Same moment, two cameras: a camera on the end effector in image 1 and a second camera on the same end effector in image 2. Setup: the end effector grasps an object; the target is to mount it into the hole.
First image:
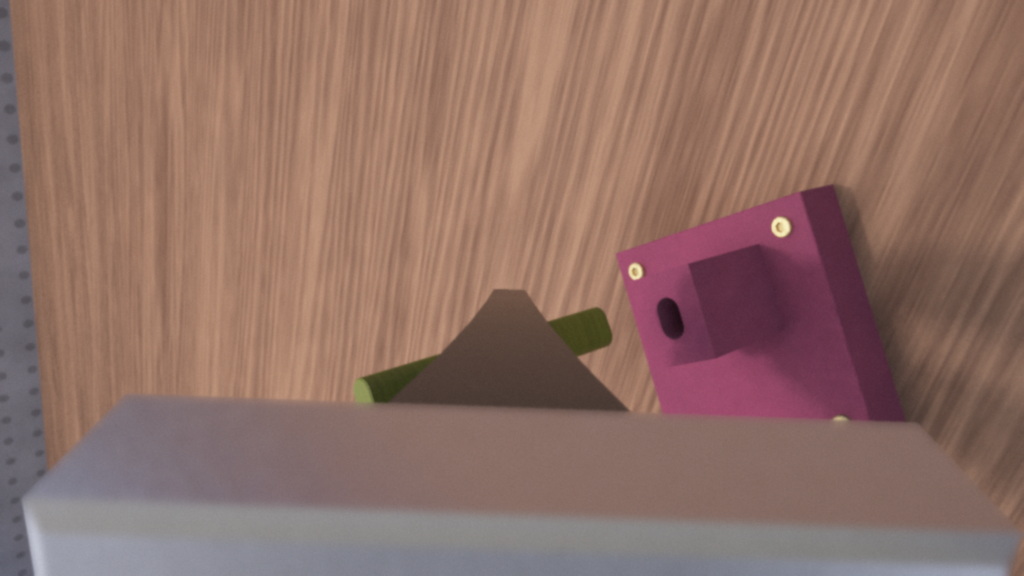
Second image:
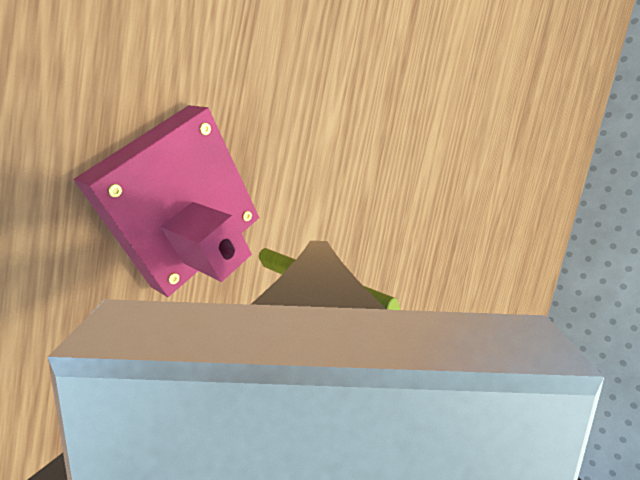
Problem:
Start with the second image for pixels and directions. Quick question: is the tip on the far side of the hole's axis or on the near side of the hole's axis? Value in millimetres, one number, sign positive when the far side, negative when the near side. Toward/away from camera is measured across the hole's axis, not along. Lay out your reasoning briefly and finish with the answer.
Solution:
The second image: tip at (265, 257), hole at (226, 249)
The first image: tip at (601, 326), hole at (670, 318)
Let g be the gap along the axis, d the offset away from the second image's camera, and s the offset downward in the second image
s ≈ -2.3 mm
In the second image it looks 12.4 mm out along the axis: 0.64 g + 0.76 d + 0.01 s = 12.4
In the first image it looks -2.7 mm across the axis (down is positive): -0.89 d - 0.46 s = -2.7
Solving: g = 14.4 mm, d = 4.2 mm
Answer: 4.2
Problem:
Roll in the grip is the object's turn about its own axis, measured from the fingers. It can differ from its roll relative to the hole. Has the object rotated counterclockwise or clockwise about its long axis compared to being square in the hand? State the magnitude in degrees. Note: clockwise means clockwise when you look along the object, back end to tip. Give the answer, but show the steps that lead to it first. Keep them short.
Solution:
Across its tip, its midline runs from (260, 262) to (270, 252)
Square in the fingers, that would run from (259, 259) to (270, 256)
So it's rolled about 30° counterclockwise
Answer: 30° counterclockwise
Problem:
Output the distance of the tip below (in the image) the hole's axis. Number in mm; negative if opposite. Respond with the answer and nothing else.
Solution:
-2.3
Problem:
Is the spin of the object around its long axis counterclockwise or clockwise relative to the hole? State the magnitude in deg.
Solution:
3° counterclockwise
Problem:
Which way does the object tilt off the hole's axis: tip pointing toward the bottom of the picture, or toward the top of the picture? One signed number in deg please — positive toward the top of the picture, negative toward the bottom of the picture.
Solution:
0
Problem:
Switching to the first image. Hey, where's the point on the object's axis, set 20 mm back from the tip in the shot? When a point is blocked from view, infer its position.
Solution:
(521, 352)
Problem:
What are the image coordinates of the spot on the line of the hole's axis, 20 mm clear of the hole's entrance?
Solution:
(599, 342)
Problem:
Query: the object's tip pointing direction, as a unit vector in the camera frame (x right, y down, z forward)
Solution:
[0.73, -0.19, 0.65]
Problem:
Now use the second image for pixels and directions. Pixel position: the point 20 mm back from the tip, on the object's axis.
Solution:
(309, 275)
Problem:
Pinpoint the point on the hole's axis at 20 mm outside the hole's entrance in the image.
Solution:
(265, 265)
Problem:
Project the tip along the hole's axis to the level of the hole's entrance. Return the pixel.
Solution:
(238, 246)
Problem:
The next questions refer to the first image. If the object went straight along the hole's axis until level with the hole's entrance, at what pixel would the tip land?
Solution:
(650, 310)
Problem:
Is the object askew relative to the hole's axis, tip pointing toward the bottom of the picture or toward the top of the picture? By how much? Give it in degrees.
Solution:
0°
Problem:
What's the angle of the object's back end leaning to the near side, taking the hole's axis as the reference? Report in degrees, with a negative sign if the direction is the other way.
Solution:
0
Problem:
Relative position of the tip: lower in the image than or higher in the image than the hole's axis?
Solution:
Higher
